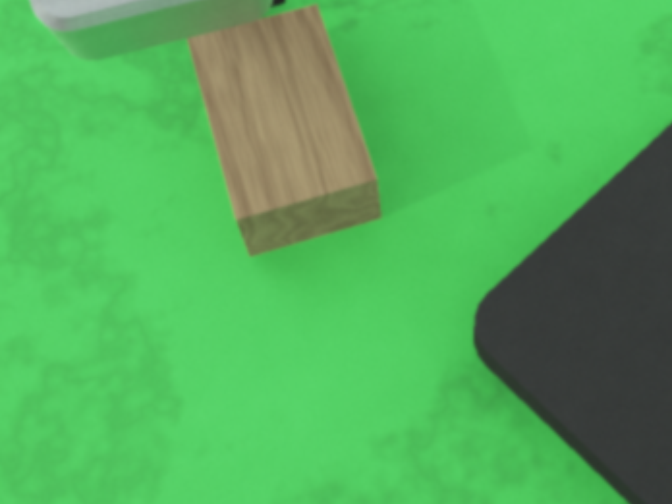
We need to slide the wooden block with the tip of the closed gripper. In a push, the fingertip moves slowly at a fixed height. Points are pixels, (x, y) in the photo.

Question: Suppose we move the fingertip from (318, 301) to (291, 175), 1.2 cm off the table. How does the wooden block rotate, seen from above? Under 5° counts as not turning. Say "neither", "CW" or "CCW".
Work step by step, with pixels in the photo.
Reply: In the photo, it goes mostly up.
The center of mass is at (283, 128). Projected to the push's height, it's at (282, 124).
The push's line passes through the center of mass.
Pushing up, through the center of mass, slides it with almost no turn.
Answer: neither
